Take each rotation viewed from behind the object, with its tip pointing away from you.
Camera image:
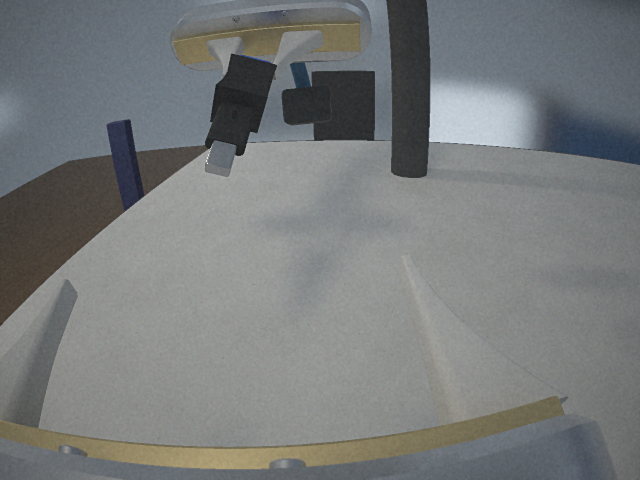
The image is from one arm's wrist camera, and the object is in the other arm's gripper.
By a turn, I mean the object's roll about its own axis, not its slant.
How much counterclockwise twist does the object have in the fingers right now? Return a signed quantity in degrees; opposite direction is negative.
23
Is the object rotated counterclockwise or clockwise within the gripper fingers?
counterclockwise
